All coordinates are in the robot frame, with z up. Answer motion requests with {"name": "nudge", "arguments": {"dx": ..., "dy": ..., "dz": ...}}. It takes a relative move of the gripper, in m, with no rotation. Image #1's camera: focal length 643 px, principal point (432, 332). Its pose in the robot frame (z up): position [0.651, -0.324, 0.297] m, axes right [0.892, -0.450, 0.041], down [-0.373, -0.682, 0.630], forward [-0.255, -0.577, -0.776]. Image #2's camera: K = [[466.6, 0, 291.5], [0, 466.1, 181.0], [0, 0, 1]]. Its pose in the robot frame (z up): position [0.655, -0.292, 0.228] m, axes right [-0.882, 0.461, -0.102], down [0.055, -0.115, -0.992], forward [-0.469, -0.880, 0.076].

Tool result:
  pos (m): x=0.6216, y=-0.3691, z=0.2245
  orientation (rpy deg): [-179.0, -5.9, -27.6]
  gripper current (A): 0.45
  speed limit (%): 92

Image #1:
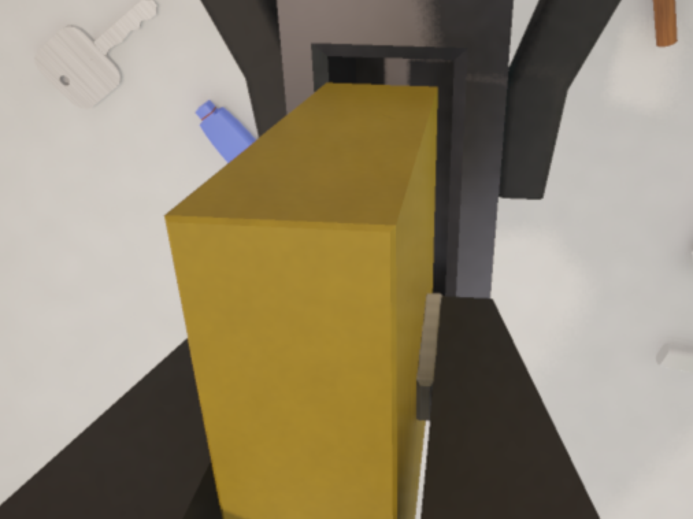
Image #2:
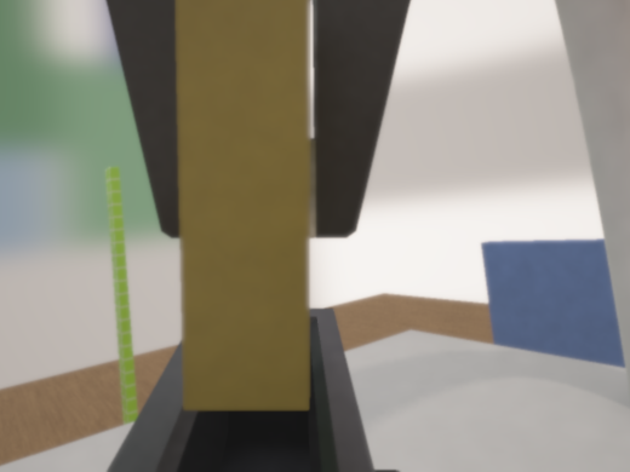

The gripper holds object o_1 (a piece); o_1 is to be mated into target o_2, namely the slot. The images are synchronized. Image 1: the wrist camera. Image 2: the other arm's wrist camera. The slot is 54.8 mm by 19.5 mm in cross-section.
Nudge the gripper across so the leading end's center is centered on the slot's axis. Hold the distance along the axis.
{"name": "nudge", "arguments": {"dx": 0.0002, "dy": 0.0003, "dz": 0.0000}}
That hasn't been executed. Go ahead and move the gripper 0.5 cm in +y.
{"name": "nudge", "arguments": {"dx": 0.0000, "dy": 0.0050, "dz": 0.0000}}
